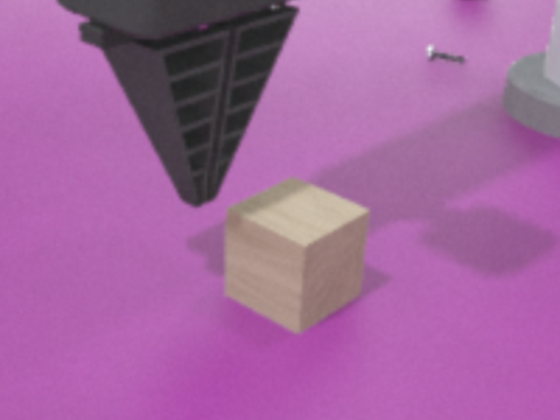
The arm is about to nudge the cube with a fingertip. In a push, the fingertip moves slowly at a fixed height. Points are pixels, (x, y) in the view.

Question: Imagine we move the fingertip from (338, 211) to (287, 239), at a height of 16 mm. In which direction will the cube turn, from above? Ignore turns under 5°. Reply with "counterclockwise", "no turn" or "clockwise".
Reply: counterclockwise
